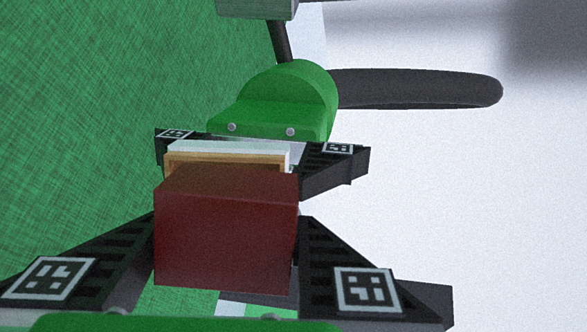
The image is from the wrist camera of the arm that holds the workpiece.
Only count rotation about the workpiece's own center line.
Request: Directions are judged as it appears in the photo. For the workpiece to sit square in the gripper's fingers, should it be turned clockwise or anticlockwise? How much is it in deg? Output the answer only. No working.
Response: 4 degrees anticlockwise
